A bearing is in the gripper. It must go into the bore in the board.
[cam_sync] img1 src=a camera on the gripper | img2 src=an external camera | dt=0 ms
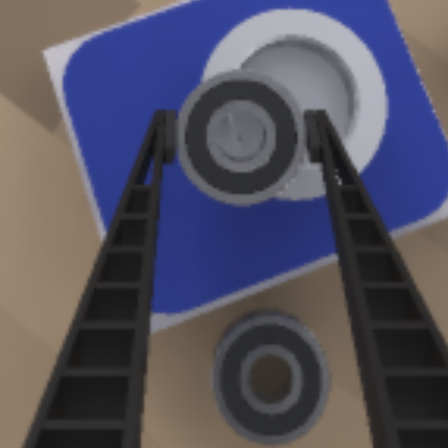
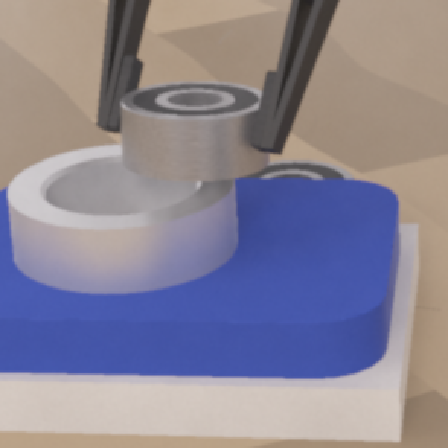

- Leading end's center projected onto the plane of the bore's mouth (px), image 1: (239, 134)
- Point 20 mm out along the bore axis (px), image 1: (300, 93)
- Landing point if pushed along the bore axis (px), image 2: (196, 179)
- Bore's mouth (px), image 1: (293, 101)

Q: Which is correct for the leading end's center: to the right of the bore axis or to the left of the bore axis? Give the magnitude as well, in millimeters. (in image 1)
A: Left, 12.5 mm

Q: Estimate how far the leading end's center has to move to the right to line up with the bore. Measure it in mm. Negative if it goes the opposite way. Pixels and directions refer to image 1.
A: 12.5

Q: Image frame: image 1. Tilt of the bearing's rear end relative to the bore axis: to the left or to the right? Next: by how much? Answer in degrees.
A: Left, 0.2 deg

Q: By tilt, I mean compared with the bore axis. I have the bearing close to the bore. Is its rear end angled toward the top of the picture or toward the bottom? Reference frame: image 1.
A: Bottom

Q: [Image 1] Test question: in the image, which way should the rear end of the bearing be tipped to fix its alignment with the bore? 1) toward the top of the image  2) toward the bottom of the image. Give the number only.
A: 1

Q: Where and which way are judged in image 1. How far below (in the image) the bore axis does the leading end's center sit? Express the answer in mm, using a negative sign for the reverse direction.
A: 7.4
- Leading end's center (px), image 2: (195, 160)
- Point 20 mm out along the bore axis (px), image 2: (113, 85)
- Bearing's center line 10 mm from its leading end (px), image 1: (240, 135)
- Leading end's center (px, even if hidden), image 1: (239, 133)
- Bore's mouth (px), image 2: (120, 184)
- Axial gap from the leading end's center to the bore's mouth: 3.9 mm
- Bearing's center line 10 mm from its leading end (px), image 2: (195, 109)
